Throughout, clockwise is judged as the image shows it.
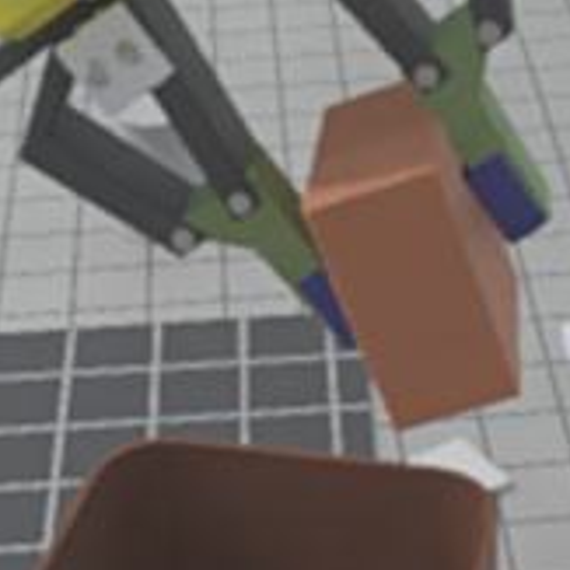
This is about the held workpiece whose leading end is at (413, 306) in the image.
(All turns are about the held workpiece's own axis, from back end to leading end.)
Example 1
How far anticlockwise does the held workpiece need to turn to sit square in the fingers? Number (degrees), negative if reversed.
16
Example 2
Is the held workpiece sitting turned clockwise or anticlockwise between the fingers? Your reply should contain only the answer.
Clockwise
